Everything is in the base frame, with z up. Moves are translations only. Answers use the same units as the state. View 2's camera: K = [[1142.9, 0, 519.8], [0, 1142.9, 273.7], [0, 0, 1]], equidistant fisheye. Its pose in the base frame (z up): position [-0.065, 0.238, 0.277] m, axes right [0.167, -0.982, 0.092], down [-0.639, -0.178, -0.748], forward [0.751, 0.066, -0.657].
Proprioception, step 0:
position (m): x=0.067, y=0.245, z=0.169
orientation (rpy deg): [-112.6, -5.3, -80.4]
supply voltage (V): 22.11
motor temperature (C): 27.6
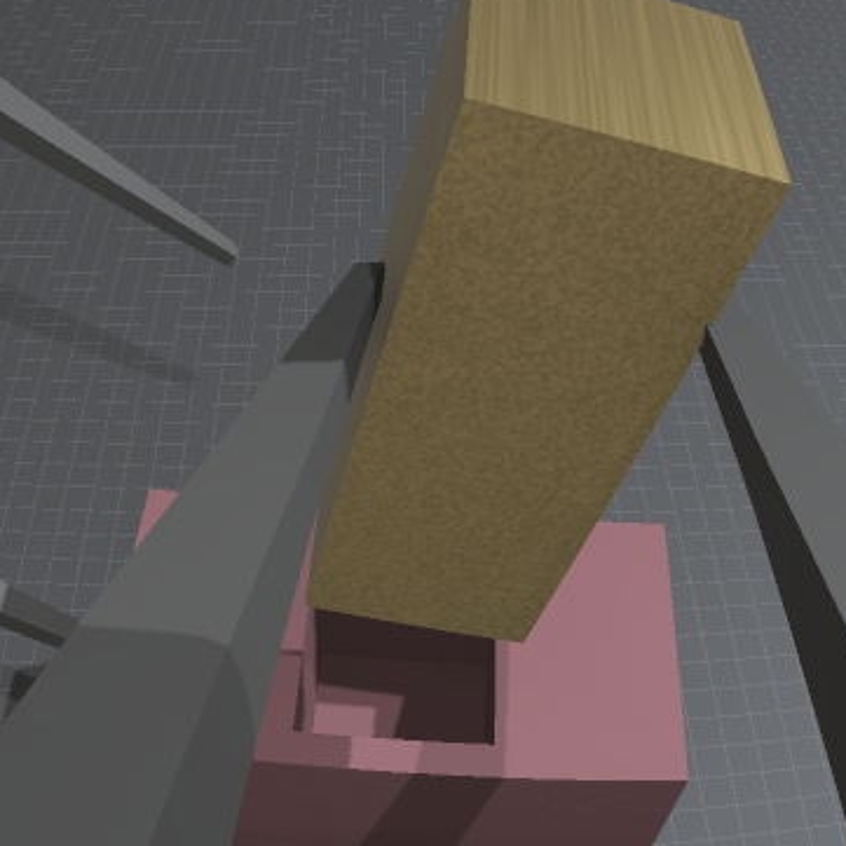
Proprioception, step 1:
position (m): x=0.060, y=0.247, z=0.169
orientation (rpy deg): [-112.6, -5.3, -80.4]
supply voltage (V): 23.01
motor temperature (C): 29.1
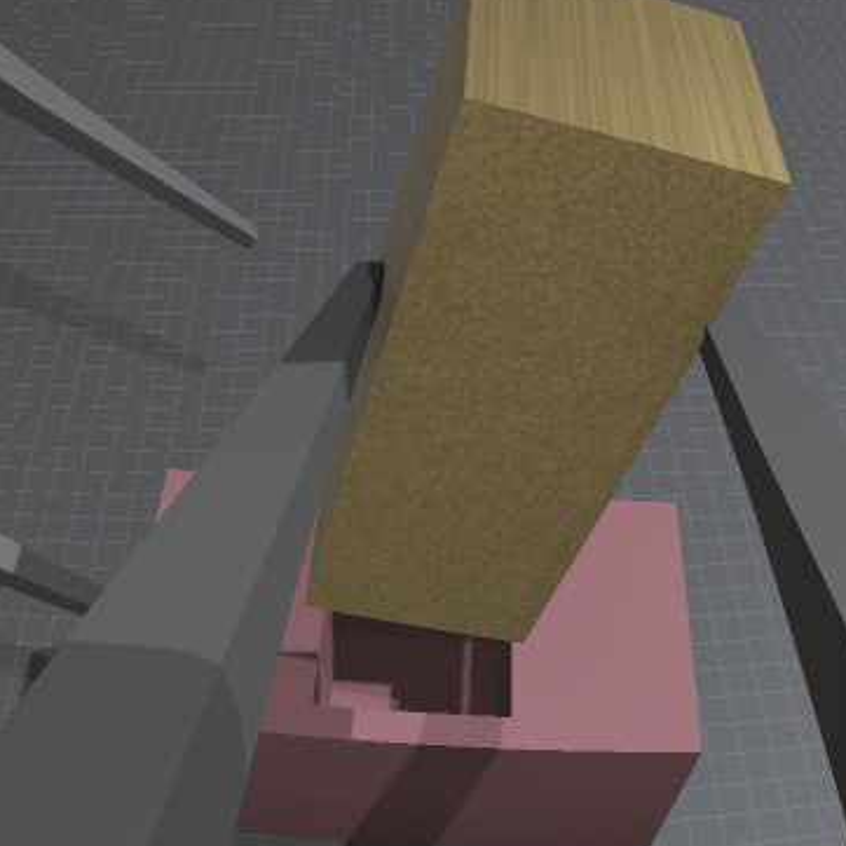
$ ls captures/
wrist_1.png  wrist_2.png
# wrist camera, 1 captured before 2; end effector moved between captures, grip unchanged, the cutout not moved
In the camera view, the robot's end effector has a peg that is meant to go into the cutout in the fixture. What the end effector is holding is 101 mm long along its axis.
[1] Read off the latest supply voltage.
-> 23.01 V

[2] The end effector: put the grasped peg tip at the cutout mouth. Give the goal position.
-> x=0.069, y=0.249, z=0.121

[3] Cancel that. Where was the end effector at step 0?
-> x=0.067, y=0.245, z=0.169
